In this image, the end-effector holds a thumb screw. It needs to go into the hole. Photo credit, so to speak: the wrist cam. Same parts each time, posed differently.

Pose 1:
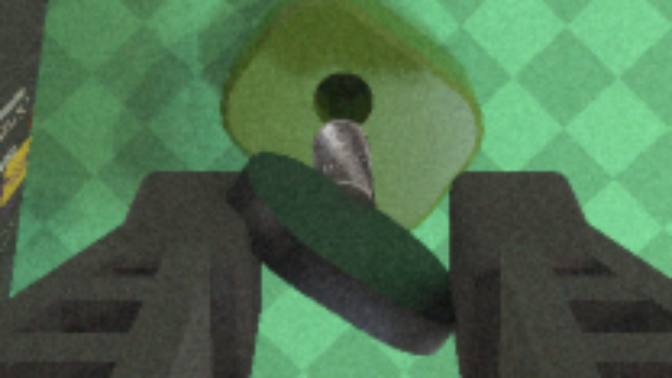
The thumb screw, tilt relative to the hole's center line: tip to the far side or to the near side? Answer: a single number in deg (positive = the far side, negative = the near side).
-2
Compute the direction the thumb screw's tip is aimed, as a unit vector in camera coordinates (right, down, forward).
[-0.03, -0.18, 0.98]
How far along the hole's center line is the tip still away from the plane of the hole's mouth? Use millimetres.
15.1 mm

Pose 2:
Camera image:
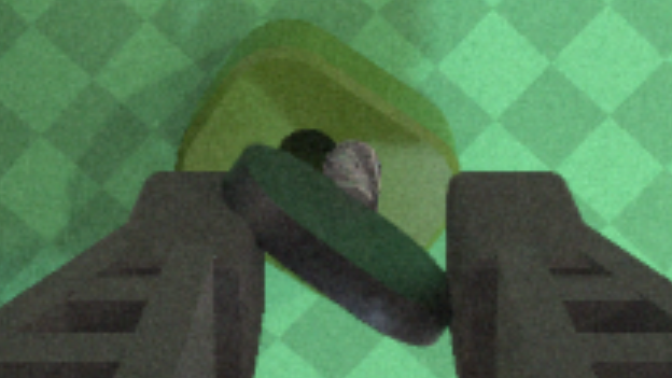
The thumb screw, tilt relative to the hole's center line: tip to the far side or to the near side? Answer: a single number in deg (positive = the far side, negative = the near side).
6
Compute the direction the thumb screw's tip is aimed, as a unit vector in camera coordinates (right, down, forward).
[0.04, -0.05, 1.00]
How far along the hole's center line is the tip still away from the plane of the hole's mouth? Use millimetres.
3.2 mm

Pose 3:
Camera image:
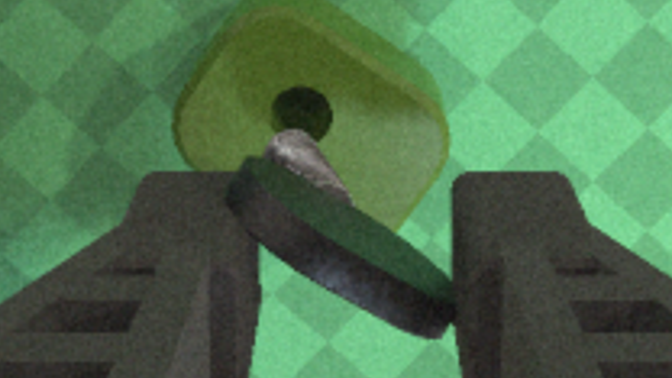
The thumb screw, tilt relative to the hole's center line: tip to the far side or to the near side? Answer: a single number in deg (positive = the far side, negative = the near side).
4
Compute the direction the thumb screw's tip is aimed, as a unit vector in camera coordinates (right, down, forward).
[-0.25, -0.12, 0.96]
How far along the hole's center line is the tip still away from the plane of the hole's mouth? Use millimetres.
8.8 mm

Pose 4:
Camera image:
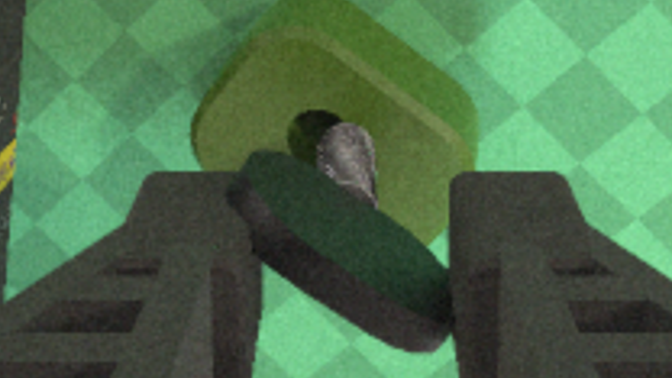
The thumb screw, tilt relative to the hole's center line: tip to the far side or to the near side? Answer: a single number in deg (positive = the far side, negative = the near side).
9
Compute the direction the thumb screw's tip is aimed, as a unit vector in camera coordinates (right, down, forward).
[0.00, -0.15, 0.99]
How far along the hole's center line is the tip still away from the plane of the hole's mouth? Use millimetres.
2.4 mm

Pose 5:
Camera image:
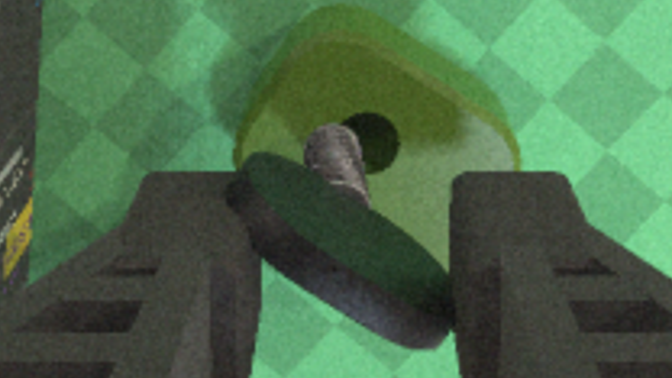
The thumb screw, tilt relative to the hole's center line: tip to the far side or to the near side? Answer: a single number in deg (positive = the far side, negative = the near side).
0
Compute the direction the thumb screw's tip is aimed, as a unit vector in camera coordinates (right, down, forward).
[-0.07, -0.15, 0.99]
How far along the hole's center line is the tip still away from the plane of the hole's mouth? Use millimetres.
3.3 mm

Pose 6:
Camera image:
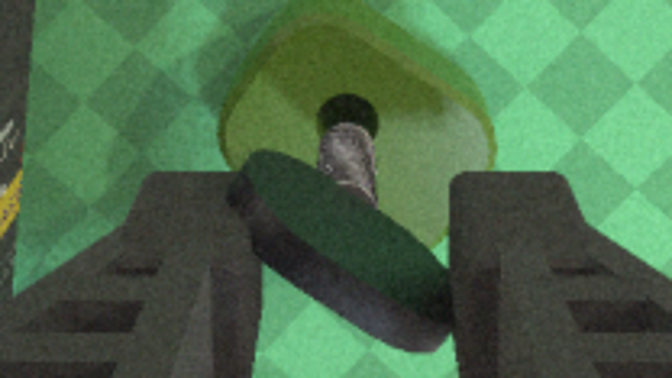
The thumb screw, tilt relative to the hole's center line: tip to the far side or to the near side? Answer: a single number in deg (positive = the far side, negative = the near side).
0
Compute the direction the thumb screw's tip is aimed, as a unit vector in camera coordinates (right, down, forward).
[0.00, -0.15, 0.99]
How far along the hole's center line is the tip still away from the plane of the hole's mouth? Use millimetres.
7.6 mm

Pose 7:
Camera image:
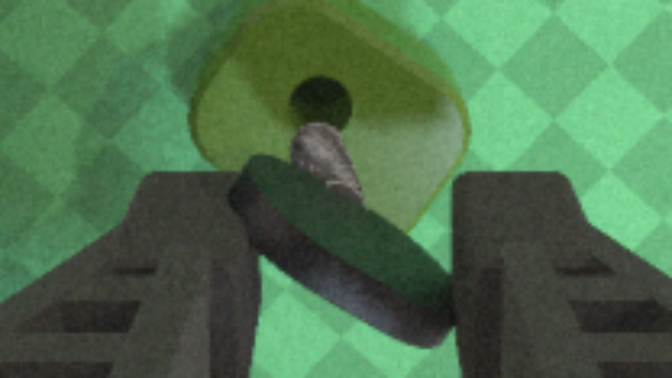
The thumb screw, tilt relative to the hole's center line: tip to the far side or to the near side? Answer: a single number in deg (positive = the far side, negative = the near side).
0
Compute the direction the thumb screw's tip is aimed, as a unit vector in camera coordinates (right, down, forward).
[-0.14, -0.16, 0.98]
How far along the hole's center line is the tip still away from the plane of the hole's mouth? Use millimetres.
6.3 mm

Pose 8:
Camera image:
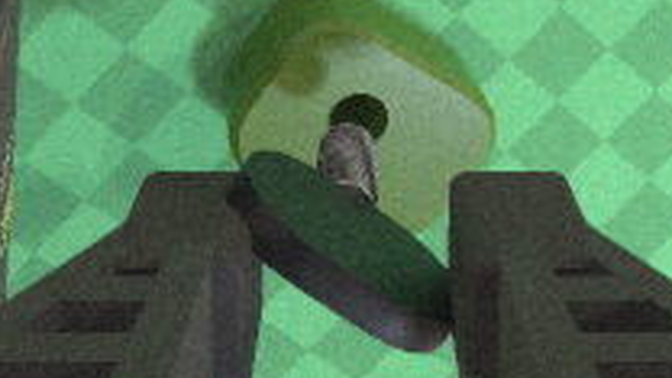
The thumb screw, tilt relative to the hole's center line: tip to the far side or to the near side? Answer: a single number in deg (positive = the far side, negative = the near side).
12
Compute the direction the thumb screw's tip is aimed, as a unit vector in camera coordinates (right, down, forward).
[0.00, -0.15, 0.99]
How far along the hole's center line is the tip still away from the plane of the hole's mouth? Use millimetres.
9.9 mm
